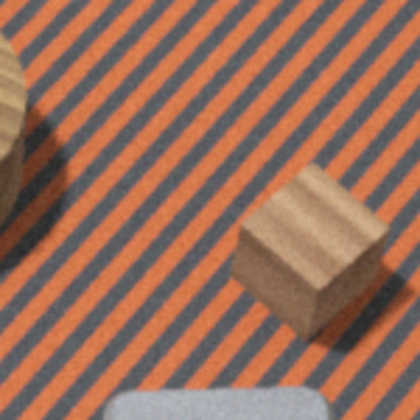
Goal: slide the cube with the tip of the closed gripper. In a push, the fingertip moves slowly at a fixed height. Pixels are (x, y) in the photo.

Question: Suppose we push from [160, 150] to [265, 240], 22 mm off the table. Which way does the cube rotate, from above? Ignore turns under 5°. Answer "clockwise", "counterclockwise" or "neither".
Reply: counterclockwise
